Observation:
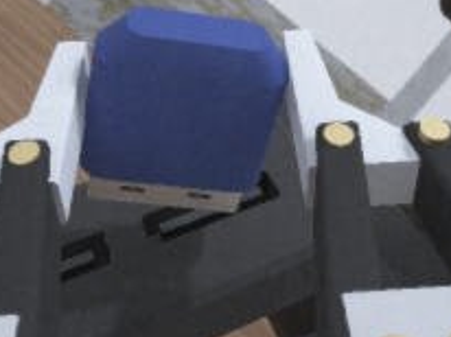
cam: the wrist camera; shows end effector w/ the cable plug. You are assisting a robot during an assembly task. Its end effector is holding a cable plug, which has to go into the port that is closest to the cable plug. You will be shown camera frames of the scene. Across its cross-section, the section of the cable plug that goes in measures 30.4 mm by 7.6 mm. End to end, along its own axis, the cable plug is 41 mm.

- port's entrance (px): (211, 206)
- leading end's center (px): (163, 191)
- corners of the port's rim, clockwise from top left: (139, 216), (265, 169), (282, 195), (151, 247)
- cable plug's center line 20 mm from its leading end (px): (179, 116)
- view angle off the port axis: 37 degrees
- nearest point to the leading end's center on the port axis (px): (209, 168)
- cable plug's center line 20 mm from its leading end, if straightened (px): (155, 122)
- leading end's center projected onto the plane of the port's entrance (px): (167, 229)
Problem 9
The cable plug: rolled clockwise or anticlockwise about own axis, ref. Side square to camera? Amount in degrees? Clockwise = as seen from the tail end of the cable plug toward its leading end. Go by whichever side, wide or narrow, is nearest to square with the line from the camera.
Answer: 8 degrees anticlockwise
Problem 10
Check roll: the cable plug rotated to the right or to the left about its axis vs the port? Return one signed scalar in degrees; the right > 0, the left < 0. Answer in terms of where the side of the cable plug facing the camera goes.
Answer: -21
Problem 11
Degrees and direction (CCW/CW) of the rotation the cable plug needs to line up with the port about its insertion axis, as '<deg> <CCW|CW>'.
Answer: 21 CCW
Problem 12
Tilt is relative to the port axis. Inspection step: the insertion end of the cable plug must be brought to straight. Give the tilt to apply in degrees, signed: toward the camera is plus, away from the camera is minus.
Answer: -4°
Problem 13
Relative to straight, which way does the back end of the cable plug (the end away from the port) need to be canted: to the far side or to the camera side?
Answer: Camera side
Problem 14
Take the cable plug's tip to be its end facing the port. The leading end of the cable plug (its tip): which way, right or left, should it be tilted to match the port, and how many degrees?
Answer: Right, 14°
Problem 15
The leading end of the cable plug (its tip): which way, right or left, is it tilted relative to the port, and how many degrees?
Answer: Left, 14°
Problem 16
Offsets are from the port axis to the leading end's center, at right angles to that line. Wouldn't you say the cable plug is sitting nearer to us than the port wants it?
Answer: Yes
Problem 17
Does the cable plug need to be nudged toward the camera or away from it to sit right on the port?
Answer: Away from it
